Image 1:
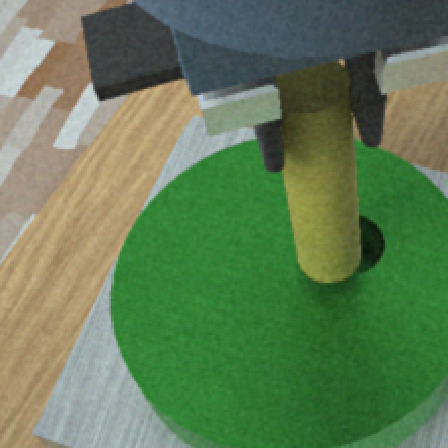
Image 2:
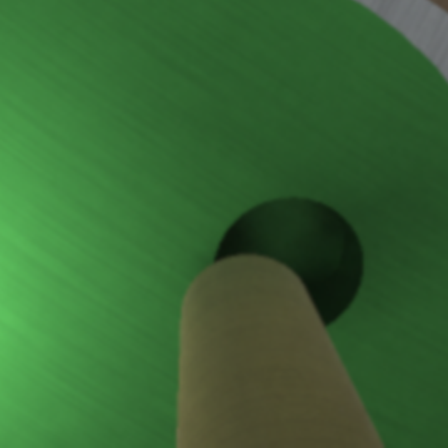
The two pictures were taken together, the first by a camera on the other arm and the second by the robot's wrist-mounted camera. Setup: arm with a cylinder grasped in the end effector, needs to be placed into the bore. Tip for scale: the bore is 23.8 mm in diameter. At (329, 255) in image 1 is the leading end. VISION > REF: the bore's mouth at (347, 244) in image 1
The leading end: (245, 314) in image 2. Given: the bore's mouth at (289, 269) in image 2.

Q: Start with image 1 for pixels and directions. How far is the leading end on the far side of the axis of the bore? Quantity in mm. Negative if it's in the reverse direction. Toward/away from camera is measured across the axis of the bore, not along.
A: -6.8
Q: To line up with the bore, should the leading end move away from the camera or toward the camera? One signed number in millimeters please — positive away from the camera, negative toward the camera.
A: 6.8
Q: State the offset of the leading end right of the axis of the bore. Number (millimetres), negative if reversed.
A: -5.9
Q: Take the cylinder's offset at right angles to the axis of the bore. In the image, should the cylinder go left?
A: No
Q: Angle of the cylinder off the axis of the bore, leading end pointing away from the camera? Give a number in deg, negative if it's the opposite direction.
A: 0
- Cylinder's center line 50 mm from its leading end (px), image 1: (317, 155)
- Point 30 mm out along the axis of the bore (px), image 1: (342, 189)
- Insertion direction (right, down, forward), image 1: [0.03, 0.45, 0.89]
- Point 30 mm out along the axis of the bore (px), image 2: (317, 330)
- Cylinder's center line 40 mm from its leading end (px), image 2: (270, 427)
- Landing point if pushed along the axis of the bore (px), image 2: (243, 303)
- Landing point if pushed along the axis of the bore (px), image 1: (330, 264)
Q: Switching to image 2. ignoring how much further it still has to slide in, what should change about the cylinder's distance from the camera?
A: make it closer
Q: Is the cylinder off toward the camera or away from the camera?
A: away from the camera
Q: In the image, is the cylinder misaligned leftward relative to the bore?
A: Yes
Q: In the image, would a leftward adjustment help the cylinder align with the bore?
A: No
